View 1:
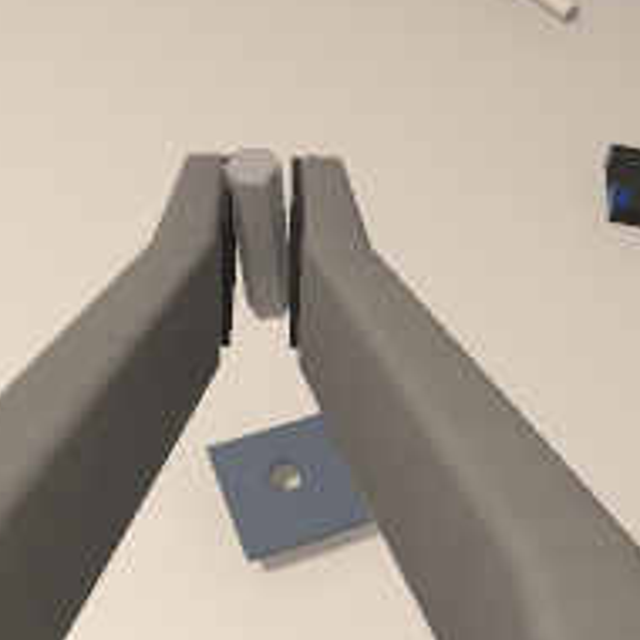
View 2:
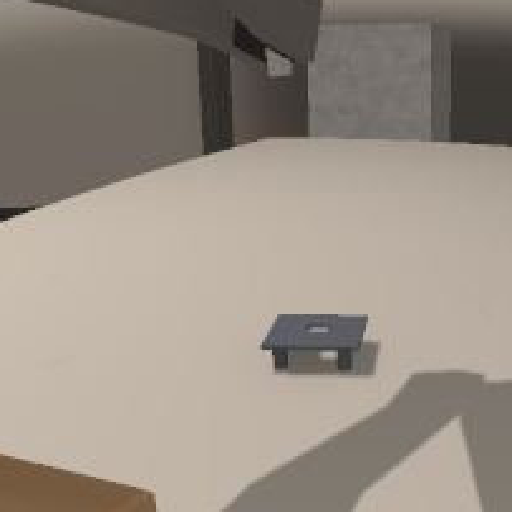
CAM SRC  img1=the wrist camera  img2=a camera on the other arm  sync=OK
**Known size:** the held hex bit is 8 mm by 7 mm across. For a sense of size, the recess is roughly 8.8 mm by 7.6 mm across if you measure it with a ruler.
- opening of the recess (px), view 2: (319, 326)
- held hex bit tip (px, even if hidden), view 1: (271, 303)
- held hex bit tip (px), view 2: (280, 75)
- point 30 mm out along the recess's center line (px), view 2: (316, 242)
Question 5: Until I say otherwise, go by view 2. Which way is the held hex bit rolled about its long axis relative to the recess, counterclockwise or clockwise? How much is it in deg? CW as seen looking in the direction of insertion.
Unclear from this view: somewhere between 38° clockwise and 10° clockwise. A closer look or another angle would help.
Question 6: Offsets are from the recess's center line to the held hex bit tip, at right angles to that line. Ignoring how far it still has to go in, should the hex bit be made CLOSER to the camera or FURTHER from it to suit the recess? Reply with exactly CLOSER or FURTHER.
FURTHER
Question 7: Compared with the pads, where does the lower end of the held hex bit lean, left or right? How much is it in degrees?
Hard to tell from this view: somewhere between 11° left and 20° right. A closer look or another angle would help.
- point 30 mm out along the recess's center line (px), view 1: (289, 417)
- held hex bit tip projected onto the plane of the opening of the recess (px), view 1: (265, 512)
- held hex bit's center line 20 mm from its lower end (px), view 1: (260, 225)
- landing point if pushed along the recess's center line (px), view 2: (291, 334)
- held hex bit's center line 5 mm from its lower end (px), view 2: (278, 60)
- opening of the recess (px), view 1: (285, 474)
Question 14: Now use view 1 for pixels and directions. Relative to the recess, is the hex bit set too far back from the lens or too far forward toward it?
Too far forward toward the lens, 11.0 mm.
